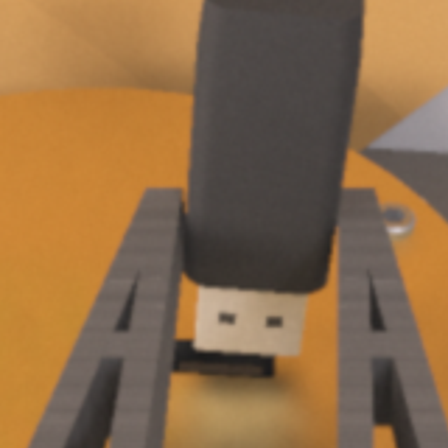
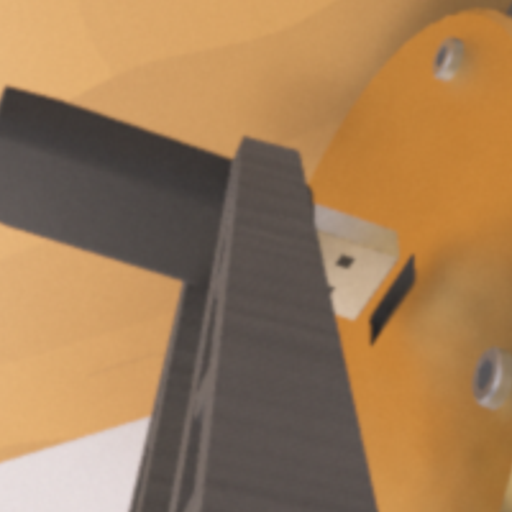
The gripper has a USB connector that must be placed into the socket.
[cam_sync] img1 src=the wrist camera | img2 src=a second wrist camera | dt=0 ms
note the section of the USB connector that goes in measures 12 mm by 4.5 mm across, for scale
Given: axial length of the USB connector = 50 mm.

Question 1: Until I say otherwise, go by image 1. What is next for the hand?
Shift the USB connector 2.9 mm left. Then guide it straight in.
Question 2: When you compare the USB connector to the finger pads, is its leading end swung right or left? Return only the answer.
Left
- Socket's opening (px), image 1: [221, 358]
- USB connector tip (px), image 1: [248, 338]
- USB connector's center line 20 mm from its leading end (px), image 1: [261, 213]
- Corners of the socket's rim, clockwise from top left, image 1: [169, 338], [277, 344], [275, 378], [164, 372]
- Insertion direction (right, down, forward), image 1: [-0.08, 0.82, 0.56]
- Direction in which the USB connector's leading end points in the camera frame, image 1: [-0.11, 0.81, 0.58]
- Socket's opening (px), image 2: [391, 300]
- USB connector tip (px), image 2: [376, 276]
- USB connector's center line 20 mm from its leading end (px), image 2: [225, 226]
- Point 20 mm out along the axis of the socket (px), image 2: [241, 251]
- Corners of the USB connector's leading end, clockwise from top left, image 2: [398, 230], [401, 257], [355, 321], [353, 294]
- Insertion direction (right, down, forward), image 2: [0.91, 0.34, 0.23]
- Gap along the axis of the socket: 3.5 mm
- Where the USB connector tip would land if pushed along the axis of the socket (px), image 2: [402, 284]
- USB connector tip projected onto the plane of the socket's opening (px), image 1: [246, 359]
